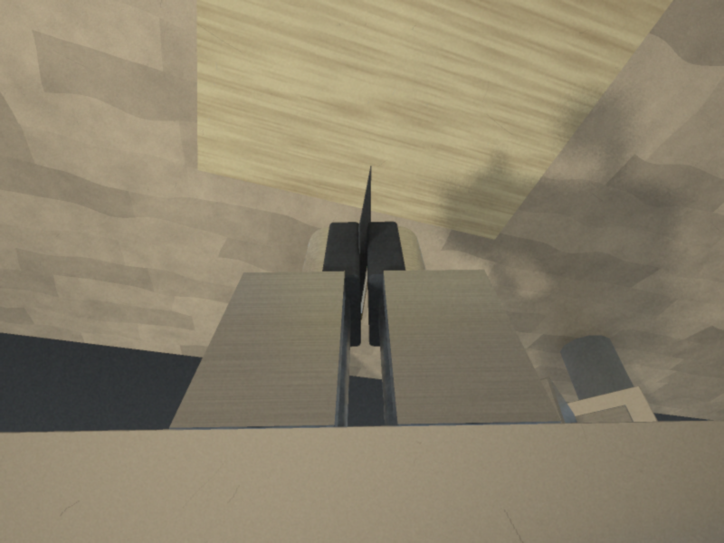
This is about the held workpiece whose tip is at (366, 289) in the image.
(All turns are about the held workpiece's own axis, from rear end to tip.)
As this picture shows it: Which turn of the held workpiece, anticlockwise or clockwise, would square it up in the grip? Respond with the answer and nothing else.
Anticlockwise
